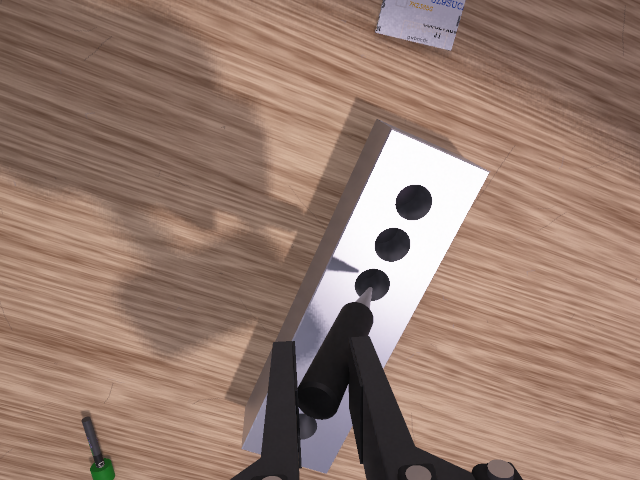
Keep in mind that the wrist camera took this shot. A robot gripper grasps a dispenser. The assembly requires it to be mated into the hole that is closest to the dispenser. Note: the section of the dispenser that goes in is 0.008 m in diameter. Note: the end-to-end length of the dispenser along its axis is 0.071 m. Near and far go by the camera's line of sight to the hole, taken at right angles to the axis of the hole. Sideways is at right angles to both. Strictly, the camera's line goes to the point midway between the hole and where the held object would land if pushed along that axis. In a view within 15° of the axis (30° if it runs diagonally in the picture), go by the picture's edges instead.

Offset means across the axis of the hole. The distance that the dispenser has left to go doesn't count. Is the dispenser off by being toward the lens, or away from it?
Toward the lens, 4.3 mm.
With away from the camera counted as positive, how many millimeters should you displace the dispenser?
4.3 mm
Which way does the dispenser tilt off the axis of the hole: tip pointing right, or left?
Right
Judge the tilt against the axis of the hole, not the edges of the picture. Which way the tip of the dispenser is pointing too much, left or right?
It points too much to the right.
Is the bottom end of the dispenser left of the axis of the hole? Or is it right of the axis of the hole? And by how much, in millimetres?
Left, 1.3 mm
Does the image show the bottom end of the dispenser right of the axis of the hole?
No
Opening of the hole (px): (372, 285)
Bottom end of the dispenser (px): (370, 288)
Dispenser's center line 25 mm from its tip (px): (355, 319)
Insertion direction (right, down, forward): [-0.06, -0.34, 0.94]
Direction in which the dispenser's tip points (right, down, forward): [0.30, -0.34, 0.89]
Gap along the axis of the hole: 10.9 mm
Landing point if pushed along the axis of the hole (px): (365, 277)
